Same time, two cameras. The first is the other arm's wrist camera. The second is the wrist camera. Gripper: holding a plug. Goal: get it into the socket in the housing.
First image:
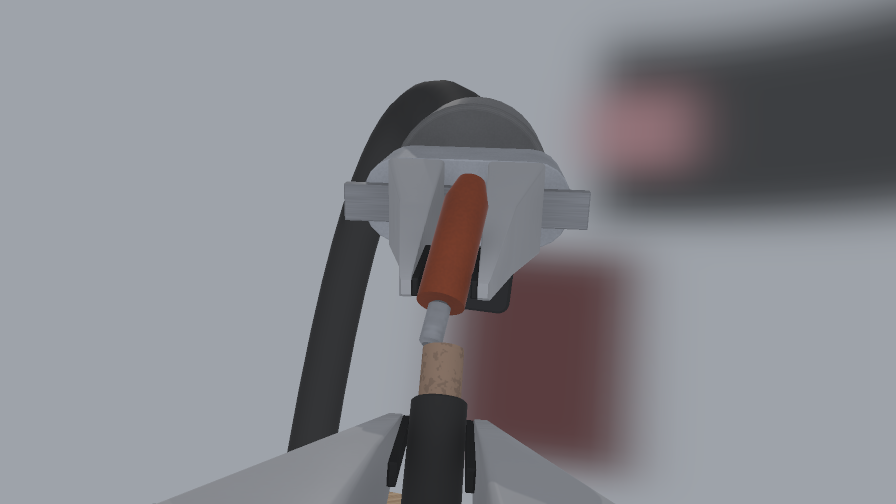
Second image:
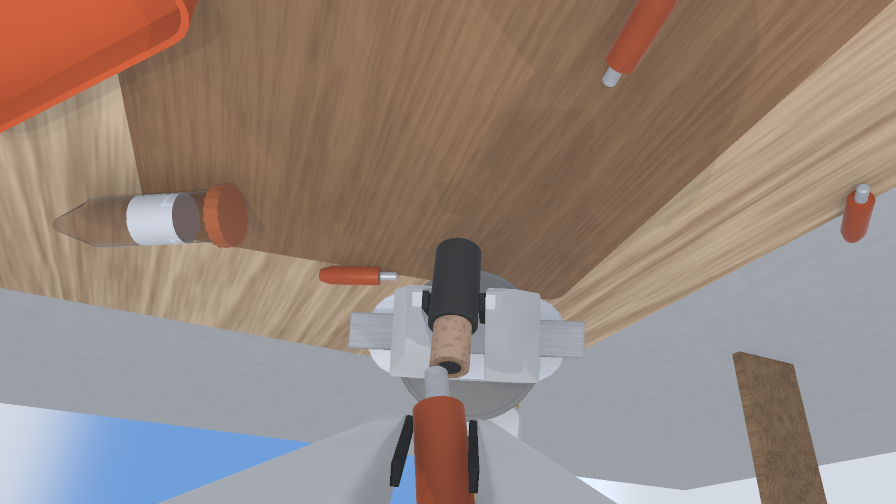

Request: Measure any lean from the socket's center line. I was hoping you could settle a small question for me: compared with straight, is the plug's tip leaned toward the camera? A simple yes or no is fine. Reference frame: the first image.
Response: Yes

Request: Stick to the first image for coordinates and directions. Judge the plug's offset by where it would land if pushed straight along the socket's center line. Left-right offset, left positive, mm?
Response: 3.3 mm

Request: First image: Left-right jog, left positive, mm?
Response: -3.3 mm

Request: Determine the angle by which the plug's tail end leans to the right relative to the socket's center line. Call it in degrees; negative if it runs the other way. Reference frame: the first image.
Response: 9

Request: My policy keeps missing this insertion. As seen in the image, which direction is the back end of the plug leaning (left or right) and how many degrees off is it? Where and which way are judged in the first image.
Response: Right, 9 degrees
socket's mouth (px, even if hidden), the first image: [443, 349]
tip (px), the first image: [429, 345]
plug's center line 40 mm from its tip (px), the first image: [465, 206]
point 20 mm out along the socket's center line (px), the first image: [449, 271]
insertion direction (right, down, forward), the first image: [-0.07, 0.89, -0.44]
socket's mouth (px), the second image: [449, 367]
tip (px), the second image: [435, 369]
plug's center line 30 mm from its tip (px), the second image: [444, 491]
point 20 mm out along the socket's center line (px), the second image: [442, 446]
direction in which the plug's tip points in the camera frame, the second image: [-0.08, -0.71, 0.70]
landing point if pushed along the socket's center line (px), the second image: [435, 368]
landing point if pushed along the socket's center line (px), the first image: [429, 347]
